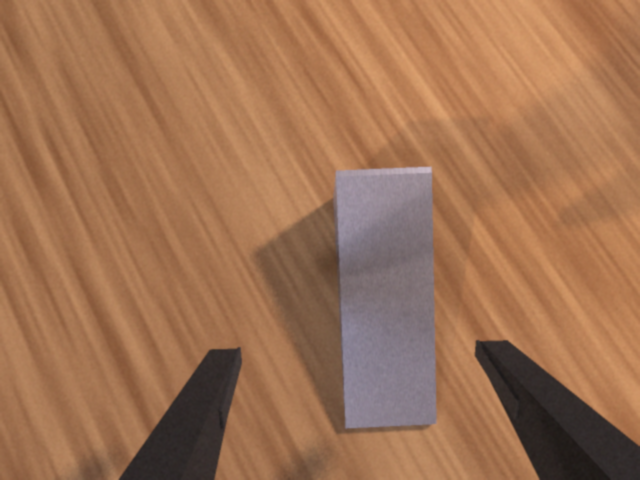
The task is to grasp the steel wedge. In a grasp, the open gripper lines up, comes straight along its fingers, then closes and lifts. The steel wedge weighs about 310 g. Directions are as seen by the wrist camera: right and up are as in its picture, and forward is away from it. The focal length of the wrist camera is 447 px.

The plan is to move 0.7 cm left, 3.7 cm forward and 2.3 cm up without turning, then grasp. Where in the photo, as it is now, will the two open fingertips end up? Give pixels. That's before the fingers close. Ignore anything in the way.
(238, 261) and (416, 255)

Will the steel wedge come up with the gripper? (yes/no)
no

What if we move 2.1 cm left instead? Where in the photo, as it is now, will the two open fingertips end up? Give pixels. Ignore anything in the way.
(162, 355) and (395, 348)

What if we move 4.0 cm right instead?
(396, 354) and (628, 347)

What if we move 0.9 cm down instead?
(239, 389) and (473, 382)

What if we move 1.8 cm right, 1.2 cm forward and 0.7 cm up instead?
(310, 319) and (522, 313)

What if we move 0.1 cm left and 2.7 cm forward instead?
(254, 331) and (443, 326)

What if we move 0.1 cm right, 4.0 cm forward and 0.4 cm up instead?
(263, 313) and (436, 308)
